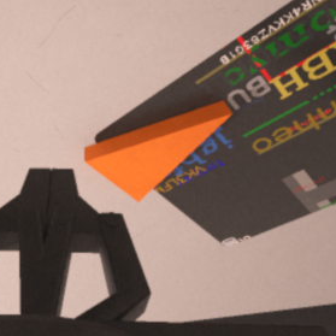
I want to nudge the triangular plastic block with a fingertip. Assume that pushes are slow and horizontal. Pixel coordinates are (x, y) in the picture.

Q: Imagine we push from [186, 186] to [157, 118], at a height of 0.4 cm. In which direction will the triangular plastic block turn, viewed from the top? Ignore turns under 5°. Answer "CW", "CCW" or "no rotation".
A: CCW
